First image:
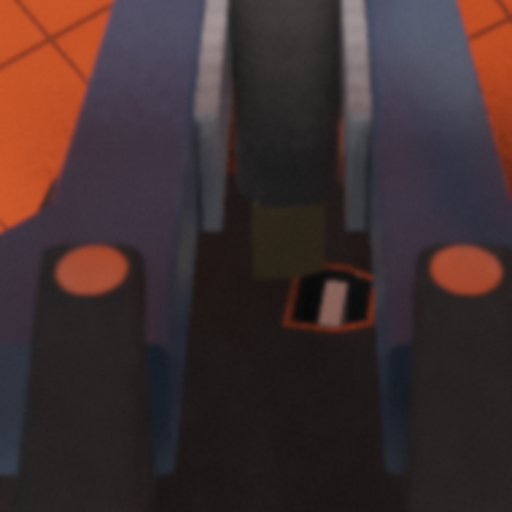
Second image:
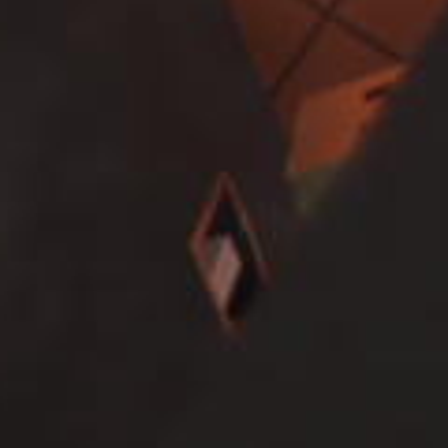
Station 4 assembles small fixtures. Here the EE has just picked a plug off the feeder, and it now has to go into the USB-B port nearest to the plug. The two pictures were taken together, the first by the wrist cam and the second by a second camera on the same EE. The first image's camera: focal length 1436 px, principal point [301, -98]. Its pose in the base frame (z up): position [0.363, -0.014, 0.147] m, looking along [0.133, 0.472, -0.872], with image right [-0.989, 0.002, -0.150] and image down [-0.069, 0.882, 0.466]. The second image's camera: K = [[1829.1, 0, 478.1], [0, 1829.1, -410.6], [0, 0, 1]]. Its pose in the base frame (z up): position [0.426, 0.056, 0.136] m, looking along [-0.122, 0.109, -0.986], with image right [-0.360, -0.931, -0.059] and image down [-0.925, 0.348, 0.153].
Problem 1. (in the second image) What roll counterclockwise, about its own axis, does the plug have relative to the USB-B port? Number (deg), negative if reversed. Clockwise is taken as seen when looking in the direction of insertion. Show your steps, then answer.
Across its leading end, its midline runs from [289, 138] to [336, 234]
Matched to the USB-B port, that would run from [290, 133] to [335, 239]
So it's rolled about 9° counterclockwise
Answer: +9
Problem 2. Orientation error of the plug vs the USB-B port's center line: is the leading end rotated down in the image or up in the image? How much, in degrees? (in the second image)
0°
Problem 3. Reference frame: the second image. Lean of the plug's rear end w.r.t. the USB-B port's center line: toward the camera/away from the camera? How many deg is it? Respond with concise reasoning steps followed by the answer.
If it were straight, the plug would be seen about 73° from end-on
It's seen about 72° from end-on
Its rear end leans 73 - 72 = 1° toward the camera, so its leading end points away from the camera
Answer: Toward, 1°
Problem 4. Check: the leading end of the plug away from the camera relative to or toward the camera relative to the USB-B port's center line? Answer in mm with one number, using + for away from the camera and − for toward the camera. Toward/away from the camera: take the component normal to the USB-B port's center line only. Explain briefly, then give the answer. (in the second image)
The second image: leading end at [313, 186], USB-B port at [235, 271]
The first image: leading end at [289, 252], USB-B port at [333, 297]
Let g be the gap along the axis, d the offset away from the second image's camera, and s the offset downward in the second image
s ≈ -3.3 mm
In the second image it looks 5.7 mm out along the axis: 0.94 g + 0.34 d = 5.7
In the first image it looks -4.7 mm across the axis (right is positive): 0.51 d + 0.86 s = -4.7
Solving: g = 7.4 mm, d = -3.7 mm
Answer: -3.7
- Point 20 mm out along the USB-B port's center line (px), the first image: [334, 149]
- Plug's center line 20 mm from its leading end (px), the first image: [287, 99]
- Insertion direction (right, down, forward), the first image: [0.00, 0.88, 0.47]
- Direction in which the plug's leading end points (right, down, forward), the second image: [-0.93, 0.35, 0.12]
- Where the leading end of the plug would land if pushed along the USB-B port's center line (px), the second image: [202, 224]
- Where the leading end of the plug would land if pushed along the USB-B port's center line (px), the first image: [289, 305]
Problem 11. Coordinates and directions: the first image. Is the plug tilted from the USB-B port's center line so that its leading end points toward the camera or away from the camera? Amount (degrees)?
Away, 1°
